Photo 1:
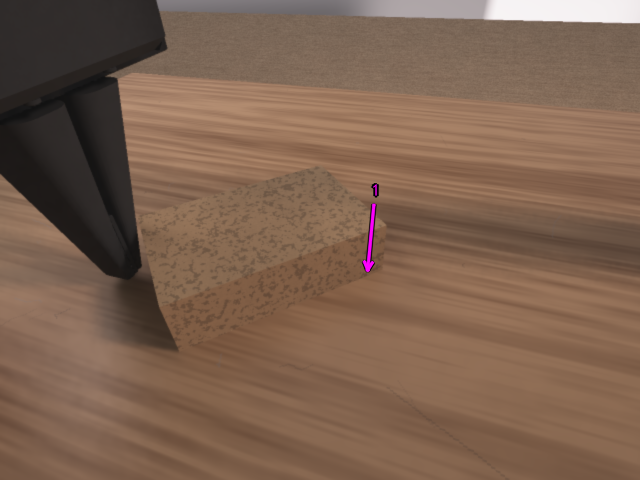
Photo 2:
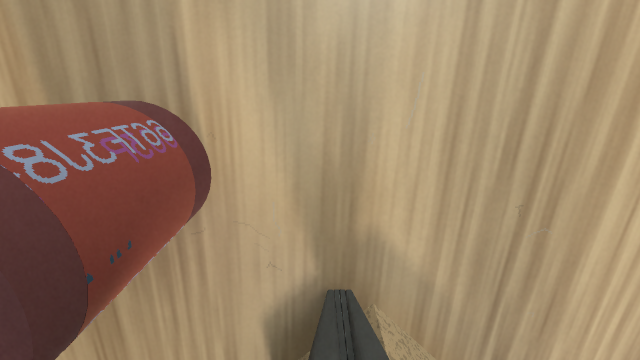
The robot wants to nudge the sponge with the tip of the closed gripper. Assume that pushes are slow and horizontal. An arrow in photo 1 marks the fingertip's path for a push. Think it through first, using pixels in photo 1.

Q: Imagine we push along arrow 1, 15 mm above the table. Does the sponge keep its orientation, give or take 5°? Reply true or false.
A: Center of mass: [261, 243]
Path: [373, 204] to [367, 270]
Looking along the push, its line passes 54 mm left of the center of mass.
Pushing on the left turns it clockwise.
Answer: false
